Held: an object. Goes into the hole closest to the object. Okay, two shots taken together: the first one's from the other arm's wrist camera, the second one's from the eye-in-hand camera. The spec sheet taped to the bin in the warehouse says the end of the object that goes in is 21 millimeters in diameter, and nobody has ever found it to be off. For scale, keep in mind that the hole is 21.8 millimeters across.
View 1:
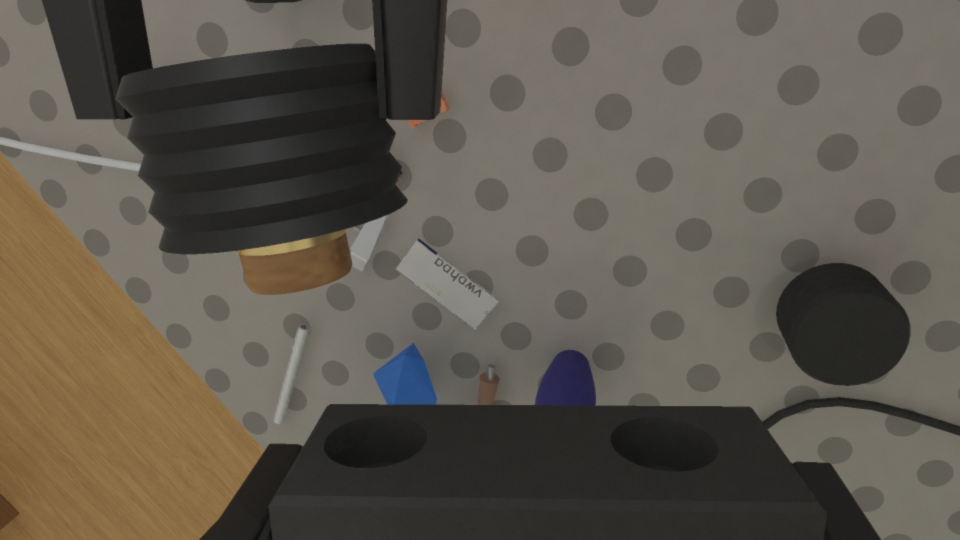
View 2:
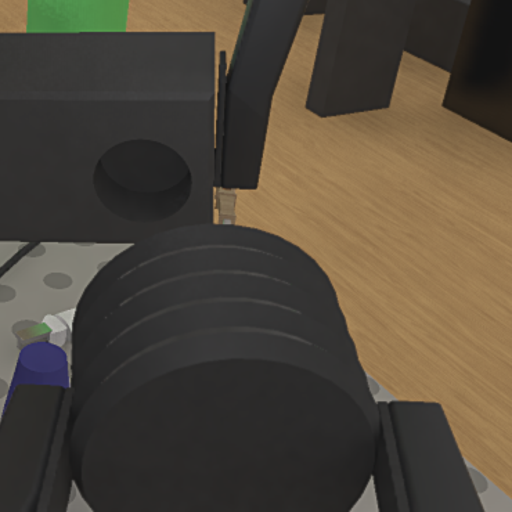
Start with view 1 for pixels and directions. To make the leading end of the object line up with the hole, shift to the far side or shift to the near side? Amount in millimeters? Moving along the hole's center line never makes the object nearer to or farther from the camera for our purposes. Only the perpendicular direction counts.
5 mm to the near side

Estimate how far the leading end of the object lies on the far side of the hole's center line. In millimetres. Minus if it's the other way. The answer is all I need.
+5

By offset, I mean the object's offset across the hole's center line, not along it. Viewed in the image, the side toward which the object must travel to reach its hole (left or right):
Right

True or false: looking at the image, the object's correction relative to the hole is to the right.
True

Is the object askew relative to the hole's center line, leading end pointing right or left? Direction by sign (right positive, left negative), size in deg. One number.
+7

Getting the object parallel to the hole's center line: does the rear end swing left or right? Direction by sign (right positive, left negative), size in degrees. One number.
+7
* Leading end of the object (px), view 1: [301, 278]
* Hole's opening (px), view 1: [375, 440]
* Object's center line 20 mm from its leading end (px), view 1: [279, 180]
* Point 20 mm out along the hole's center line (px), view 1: [369, 353]
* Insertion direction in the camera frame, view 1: [0.02, 0.96, 0.28]
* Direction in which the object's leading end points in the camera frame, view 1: [0.14, 0.95, 0.28]
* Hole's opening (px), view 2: [142, 181]
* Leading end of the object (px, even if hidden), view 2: [199, 291]
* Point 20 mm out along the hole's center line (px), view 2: [135, 235]
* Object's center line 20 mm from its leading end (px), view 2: [211, 366]
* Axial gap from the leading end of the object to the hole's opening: 36 mm
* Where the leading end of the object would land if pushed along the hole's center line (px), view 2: [201, 186]
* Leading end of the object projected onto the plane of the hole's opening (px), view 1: [317, 436]

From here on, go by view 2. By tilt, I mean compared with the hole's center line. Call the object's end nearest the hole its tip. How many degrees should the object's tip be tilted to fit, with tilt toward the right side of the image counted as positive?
7°

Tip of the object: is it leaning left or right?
Left.

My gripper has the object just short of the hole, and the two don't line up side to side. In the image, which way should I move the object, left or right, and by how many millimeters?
Left, 13 mm
